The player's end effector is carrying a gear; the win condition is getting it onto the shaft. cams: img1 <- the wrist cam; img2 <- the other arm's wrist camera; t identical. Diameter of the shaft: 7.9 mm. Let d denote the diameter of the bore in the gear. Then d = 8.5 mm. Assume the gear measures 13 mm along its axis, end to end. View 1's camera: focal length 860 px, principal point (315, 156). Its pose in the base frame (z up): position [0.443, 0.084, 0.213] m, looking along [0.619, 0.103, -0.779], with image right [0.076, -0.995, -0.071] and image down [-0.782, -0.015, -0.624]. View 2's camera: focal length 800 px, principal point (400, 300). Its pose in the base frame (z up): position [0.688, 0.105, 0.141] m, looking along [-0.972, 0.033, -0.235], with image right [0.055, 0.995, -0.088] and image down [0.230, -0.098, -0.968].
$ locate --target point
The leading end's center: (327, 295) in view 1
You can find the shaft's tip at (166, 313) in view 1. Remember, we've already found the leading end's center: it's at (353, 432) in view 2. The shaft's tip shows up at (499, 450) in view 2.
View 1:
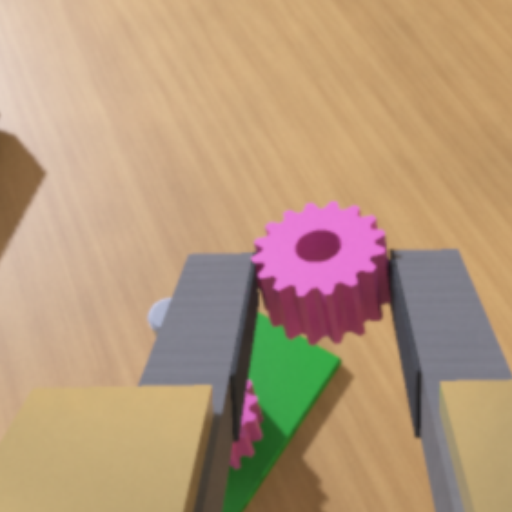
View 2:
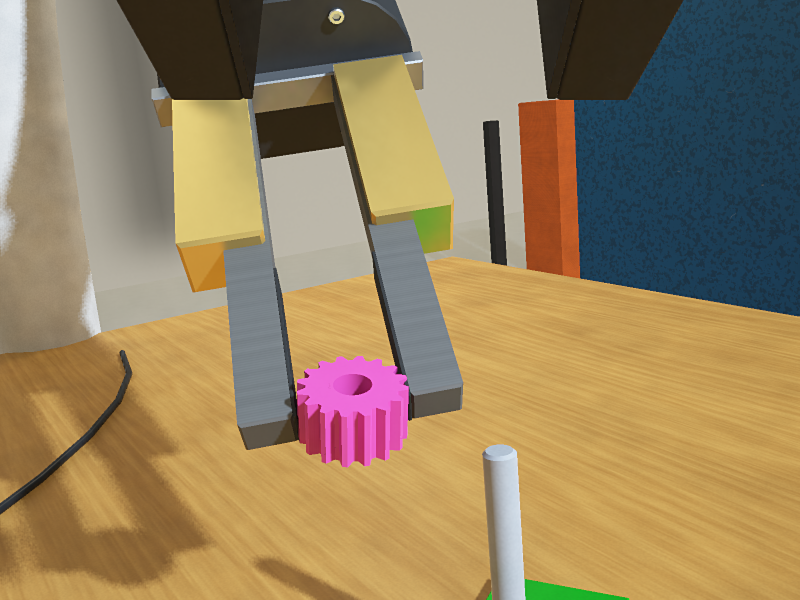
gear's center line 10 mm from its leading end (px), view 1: (320, 256)
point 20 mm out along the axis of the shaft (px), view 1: (143, 260)
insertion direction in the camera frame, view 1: [0.07, 0.62, 0.78]
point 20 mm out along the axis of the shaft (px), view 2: (493, 366)
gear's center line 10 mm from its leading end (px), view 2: (352, 395)
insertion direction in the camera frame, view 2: [0.09, 0.97, 0.23]
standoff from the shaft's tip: 8.2 mm
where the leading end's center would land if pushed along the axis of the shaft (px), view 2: (356, 466)
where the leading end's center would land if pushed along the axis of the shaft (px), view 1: (330, 316)

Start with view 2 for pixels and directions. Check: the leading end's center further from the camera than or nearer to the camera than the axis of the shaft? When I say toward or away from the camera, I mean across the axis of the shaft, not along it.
nearer

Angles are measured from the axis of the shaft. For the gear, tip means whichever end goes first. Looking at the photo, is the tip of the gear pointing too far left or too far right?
It's pointing too far left.

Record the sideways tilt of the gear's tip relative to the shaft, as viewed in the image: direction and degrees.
Left, 6.0°

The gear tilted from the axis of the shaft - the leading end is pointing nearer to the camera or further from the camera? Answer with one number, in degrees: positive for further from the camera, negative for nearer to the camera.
+13.2

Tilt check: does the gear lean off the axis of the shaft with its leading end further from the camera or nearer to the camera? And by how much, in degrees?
further, 13.2°

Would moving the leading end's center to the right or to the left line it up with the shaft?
right

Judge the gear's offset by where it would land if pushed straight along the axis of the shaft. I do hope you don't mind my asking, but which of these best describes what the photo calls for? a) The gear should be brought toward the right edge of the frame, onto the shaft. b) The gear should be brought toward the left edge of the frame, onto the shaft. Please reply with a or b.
a

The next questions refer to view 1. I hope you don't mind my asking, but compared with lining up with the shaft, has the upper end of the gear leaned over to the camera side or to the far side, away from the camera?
Far side

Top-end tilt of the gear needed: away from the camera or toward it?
The top end needs tilting 14.5° toward the camera.

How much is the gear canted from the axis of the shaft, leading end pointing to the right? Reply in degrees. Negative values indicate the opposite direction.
+0.2
